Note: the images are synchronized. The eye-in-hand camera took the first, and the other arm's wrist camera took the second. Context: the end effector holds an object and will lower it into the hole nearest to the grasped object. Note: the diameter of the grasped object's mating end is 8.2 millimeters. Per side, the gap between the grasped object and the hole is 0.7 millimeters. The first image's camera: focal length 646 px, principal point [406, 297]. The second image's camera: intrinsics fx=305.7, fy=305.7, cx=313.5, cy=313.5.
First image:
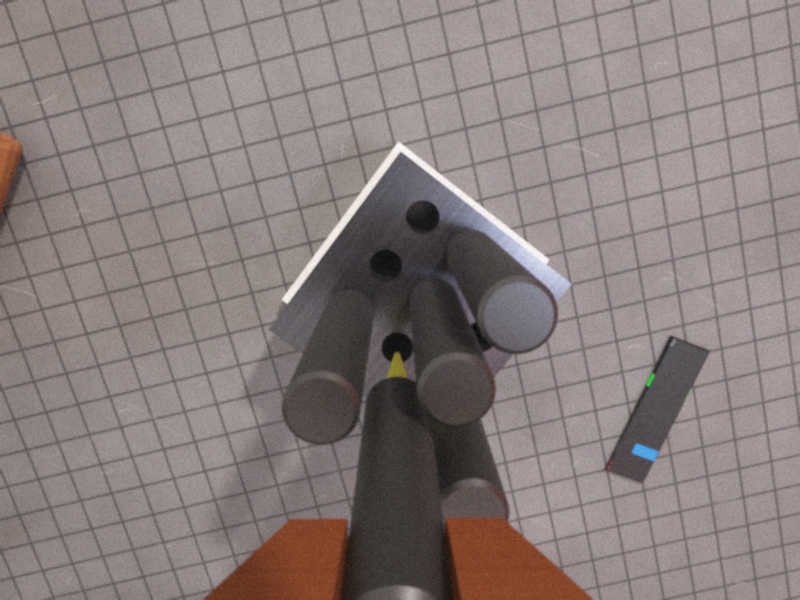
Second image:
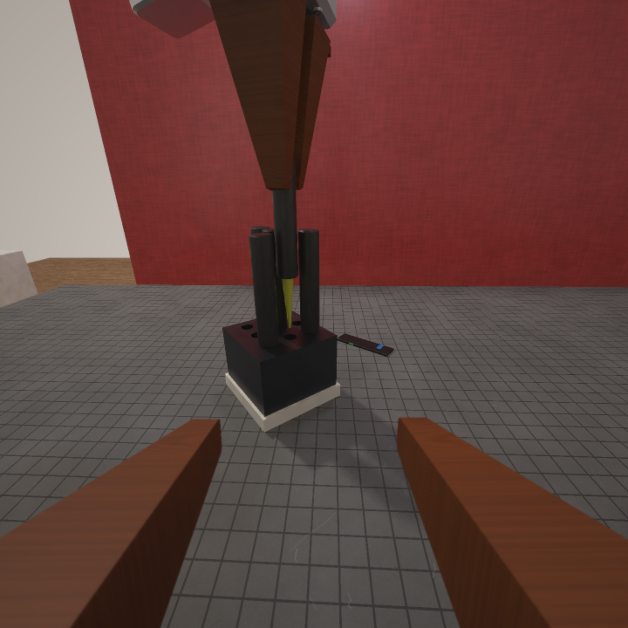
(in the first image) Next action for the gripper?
It's lined up and straight, so guide it straight in.
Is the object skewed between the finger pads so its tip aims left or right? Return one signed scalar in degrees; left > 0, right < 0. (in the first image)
-0.2
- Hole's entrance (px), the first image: [397, 347]
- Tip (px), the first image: [397, 354]
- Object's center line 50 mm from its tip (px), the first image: [397, 427]
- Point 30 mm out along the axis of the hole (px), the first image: [397, 382]
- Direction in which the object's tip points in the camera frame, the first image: [-0.01, -0.22, 0.98]
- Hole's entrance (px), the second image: [290, 337]
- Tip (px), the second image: [289, 327]
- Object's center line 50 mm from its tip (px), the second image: [286, 257]
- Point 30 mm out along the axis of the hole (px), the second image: [288, 297]
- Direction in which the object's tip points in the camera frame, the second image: [0.01, 0.93, 0.38]
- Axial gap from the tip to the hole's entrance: 7 mm
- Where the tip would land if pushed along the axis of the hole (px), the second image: [290, 337]
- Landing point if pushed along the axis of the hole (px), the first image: [397, 347]
